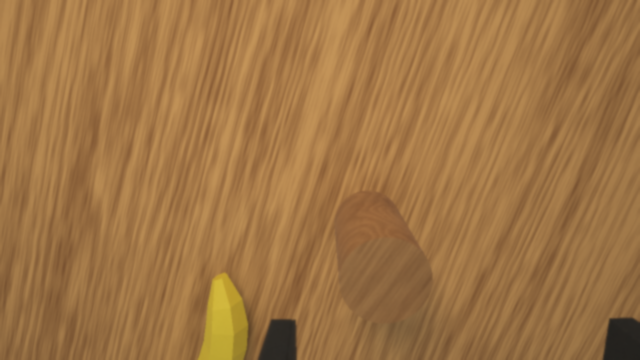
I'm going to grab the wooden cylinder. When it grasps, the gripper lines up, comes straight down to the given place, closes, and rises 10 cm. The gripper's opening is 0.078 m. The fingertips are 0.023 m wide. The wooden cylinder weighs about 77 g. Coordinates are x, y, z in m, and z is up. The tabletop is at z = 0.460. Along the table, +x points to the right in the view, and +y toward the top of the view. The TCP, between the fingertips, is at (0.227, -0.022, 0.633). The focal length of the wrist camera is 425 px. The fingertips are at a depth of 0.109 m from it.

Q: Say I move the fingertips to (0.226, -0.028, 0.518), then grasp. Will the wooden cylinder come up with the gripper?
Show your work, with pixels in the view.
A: Open fingertips: (309, 230) and (458, 229)
Their height above the table: 0.058 m
Way in: clear.
The fingers overlap it by 0.028 m from their tips.
Width at the pads: 0.042 m
Once gripped, the pads press on it about 10° from head-on.
Weight: about 77 g
Center of mass: (374, 246), 0.015 m horizontally from the middle of where it's gripped
The pads can hold that.
Answer: Yes.
